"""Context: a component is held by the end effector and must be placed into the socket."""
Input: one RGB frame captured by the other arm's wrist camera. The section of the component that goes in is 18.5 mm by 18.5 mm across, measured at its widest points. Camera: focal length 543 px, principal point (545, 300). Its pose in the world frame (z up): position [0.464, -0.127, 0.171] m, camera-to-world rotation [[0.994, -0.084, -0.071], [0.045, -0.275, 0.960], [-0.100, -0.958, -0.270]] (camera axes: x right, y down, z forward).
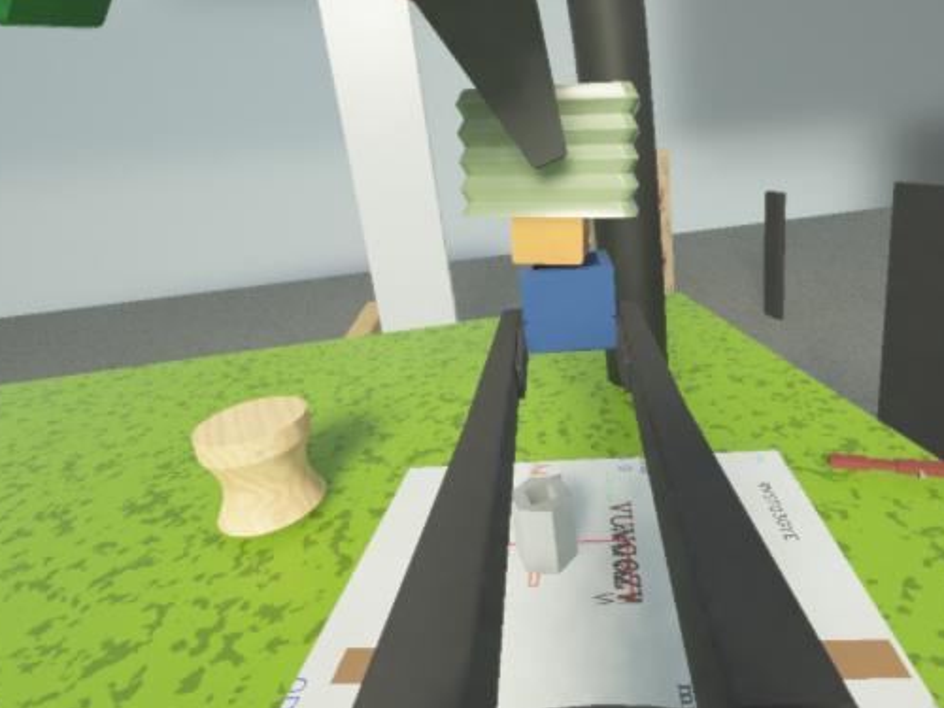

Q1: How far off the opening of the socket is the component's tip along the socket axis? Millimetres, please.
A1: 2.2 mm
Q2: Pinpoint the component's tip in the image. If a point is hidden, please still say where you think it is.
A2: (553, 257)
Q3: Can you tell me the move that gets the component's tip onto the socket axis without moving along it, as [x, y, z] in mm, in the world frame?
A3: [3.3, 5.5, -0.1]
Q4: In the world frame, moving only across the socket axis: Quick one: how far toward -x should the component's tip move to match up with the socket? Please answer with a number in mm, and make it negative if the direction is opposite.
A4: -3.3
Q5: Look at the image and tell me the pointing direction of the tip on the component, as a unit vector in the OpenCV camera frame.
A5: [0.02, 0.97, 0.26]
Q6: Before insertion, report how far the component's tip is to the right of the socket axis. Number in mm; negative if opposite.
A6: -3.5
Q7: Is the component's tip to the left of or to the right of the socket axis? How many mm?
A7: Left, 3.5 mm
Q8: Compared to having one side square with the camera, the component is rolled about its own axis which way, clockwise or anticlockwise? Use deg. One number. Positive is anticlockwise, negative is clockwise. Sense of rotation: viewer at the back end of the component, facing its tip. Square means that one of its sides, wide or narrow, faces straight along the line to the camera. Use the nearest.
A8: -10
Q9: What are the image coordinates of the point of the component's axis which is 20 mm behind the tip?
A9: (551, 184)
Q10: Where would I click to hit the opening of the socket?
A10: (565, 260)
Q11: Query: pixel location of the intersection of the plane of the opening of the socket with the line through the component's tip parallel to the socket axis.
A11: (553, 265)
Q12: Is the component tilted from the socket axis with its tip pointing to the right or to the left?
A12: Left
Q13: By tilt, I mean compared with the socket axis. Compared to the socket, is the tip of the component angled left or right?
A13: Left.
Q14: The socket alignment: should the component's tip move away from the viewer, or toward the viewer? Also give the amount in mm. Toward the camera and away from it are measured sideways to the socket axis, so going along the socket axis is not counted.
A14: Can't tell exactly from this view: probably between 3.0 mm away and 15.0 mm away. I'd look again from closer, or from another side.
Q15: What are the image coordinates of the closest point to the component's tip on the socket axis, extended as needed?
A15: (565, 253)
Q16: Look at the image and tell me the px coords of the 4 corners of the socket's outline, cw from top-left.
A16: (534, 256), (595, 252), (600, 265), (531, 269)
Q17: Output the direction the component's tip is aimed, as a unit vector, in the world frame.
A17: [-0.08, -0.02, -1.00]
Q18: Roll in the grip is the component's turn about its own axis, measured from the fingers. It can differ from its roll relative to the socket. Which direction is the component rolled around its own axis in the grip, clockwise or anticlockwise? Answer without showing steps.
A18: Clockwise
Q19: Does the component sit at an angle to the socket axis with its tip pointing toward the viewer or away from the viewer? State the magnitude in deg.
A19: Toward, 1 degree
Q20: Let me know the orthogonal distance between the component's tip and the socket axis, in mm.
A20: 6.4 mm
